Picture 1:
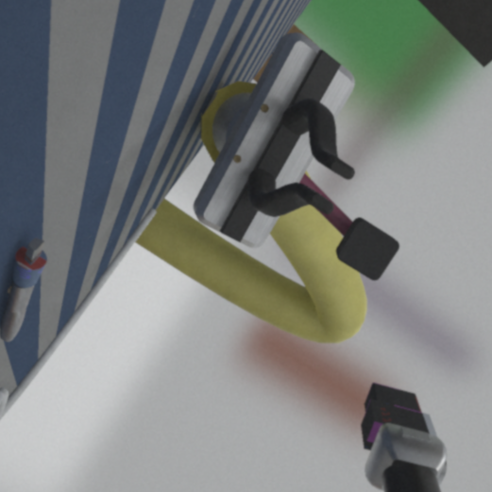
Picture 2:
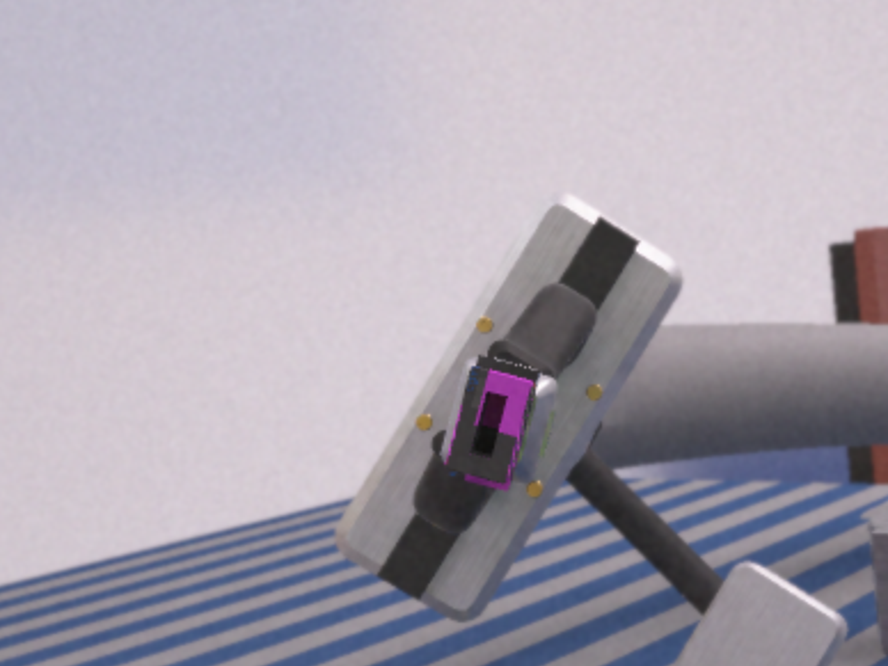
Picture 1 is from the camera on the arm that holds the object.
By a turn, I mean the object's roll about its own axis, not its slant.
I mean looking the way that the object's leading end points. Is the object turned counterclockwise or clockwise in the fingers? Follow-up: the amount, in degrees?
clockwise, 17°

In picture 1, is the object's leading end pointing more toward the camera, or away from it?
away

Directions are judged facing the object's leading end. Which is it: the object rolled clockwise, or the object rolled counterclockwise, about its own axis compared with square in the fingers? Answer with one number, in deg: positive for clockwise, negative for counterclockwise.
-17

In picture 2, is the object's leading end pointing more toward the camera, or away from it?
toward
